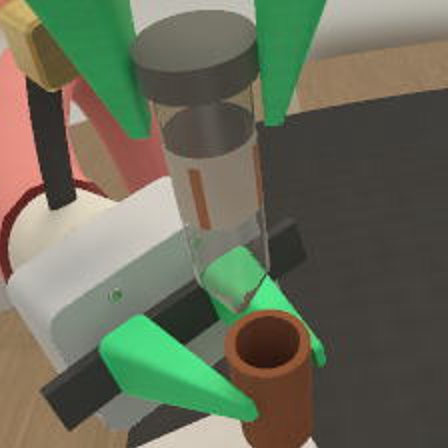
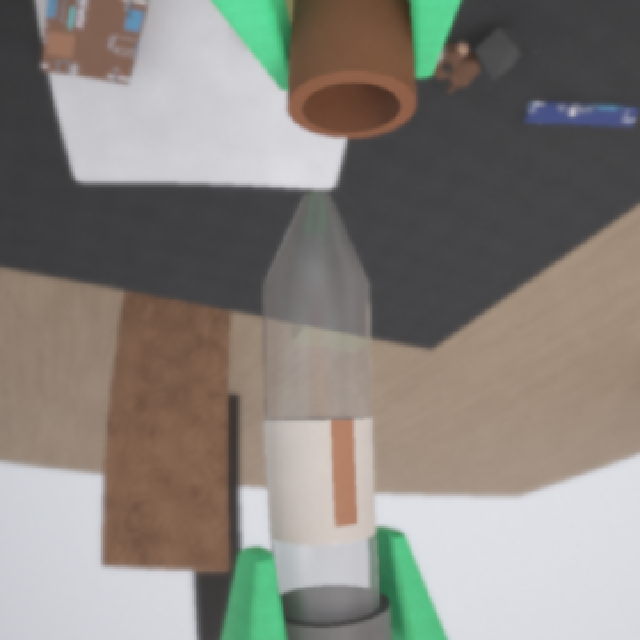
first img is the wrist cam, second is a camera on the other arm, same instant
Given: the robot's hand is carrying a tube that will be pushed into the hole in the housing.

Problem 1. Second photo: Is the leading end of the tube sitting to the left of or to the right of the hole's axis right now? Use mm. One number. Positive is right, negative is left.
-6.0
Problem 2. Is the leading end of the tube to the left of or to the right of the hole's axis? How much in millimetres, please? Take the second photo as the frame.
6.0 mm left
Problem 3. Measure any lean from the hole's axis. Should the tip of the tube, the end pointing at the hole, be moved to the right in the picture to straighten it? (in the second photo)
No
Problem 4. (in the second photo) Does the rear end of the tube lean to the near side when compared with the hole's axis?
No
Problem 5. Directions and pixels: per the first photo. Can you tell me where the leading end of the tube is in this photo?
[239, 306]
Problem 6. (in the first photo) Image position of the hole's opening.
[267, 341]
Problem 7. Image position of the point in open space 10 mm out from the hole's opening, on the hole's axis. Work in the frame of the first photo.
[264, 319]
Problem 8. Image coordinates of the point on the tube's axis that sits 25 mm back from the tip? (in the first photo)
[227, 239]
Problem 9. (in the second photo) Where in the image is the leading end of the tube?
[317, 195]
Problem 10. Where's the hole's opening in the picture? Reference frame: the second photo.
[351, 109]
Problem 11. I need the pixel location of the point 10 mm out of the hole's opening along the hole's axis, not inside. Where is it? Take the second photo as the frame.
[352, 156]
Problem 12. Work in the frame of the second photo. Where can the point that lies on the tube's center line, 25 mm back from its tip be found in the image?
[316, 341]
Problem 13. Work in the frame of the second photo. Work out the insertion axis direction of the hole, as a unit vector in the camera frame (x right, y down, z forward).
[-0.07, -0.99, 0.08]
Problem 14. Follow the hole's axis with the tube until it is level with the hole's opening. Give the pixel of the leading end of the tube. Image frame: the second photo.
[318, 105]
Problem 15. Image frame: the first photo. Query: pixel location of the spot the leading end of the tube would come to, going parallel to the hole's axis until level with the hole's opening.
[246, 348]
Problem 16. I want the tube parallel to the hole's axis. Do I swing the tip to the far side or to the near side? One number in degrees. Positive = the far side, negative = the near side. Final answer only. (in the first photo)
-3
